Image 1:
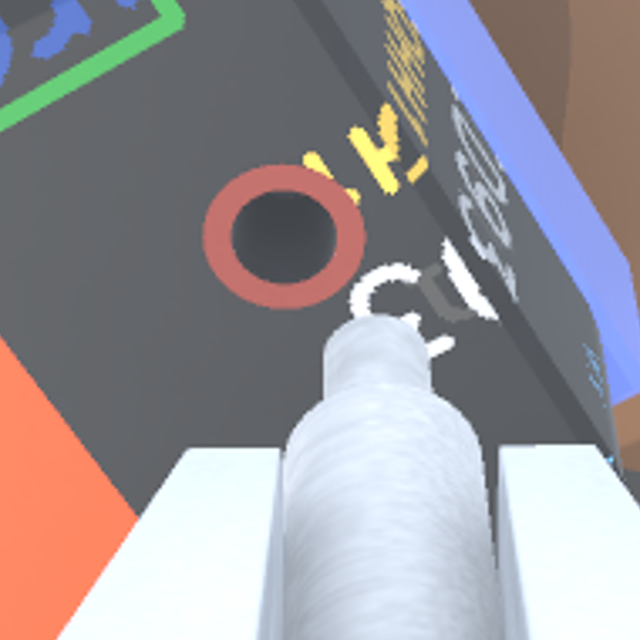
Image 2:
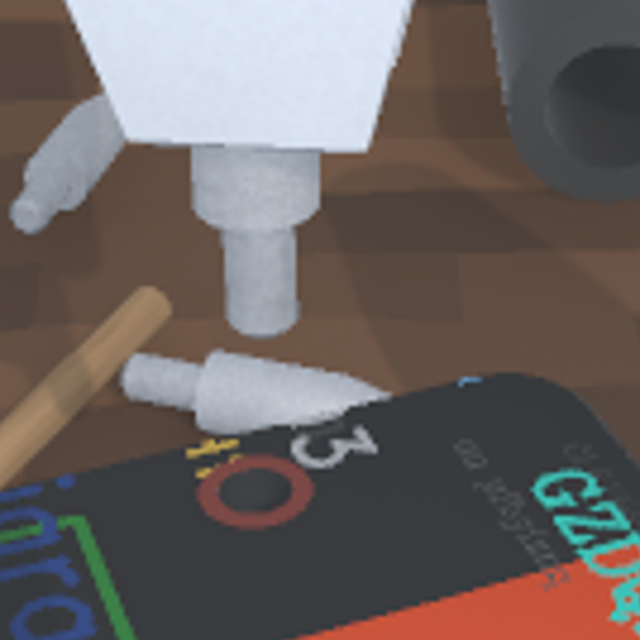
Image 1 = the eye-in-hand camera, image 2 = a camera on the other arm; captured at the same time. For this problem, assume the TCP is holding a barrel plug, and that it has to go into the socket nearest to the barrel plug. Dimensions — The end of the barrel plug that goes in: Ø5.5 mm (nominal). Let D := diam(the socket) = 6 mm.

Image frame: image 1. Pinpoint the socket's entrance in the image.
(283, 237)
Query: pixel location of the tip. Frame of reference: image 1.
(375, 352)
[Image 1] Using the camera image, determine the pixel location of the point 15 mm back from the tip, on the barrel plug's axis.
(385, 514)
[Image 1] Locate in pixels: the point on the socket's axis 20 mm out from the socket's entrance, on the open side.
(271, 424)
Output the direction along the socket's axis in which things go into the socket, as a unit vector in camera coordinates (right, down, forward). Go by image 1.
[0.05, -0.51, 0.86]
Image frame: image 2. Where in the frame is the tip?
(263, 325)
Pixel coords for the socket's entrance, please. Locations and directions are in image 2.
(255, 491)
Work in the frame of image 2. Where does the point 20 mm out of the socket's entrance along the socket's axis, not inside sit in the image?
(239, 279)
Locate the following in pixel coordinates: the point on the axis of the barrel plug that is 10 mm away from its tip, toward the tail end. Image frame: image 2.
(257, 213)
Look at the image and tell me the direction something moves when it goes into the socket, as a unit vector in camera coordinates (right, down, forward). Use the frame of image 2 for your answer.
[0.03, 0.84, 0.54]
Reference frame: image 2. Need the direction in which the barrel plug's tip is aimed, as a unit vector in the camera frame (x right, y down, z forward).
[0.02, 0.86, 0.51]
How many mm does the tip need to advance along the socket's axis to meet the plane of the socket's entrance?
12.5 mm
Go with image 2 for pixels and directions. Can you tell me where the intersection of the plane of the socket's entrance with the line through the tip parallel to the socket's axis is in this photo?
(271, 452)
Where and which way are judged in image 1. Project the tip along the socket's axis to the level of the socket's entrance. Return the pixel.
(375, 241)
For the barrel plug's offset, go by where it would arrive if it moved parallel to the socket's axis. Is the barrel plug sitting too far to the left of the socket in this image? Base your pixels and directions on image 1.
No
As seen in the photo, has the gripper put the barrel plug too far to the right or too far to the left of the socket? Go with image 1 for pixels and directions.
It has put it too far to the right.
